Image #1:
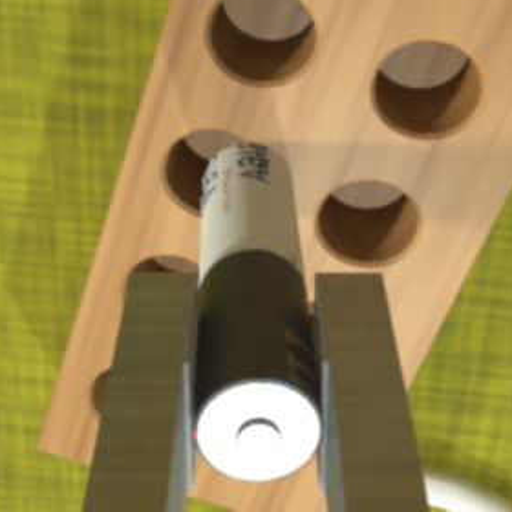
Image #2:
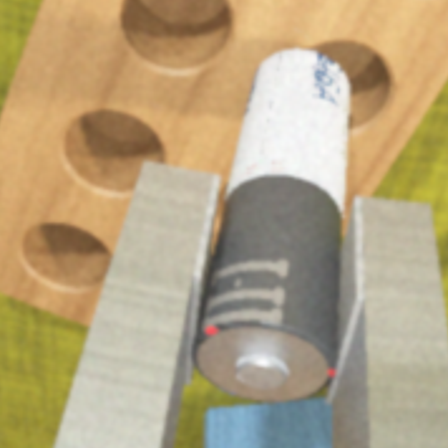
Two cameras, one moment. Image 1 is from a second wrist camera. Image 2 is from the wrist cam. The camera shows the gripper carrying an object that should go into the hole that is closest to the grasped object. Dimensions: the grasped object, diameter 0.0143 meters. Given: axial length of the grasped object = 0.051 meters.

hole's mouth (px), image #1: x=213, y=174
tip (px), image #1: x=247, y=181
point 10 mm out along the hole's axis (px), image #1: x=204, y=213
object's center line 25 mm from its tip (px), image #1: x=252, y=282
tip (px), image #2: x=300, y=89
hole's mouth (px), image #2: x=338, y=90
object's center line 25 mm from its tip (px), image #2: x=284, y=202
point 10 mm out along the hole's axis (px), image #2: x=344, y=128
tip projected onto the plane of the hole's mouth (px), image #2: x=300, y=85
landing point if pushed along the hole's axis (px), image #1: x=248, y=177

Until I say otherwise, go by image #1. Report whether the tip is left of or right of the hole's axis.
right

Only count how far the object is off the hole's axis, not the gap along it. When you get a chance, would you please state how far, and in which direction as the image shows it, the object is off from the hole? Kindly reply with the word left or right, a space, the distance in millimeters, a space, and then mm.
right 5.7 mm

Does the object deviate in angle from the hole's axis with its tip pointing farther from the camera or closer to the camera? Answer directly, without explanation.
farther

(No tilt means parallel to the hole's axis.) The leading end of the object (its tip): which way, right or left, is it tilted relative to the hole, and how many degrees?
Left, 6°

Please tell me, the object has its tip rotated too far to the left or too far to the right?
Too far to the left.

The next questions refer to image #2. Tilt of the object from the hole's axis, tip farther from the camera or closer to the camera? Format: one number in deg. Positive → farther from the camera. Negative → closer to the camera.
-1

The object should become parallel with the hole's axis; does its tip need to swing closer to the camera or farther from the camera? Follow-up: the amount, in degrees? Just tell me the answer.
1 degree farther
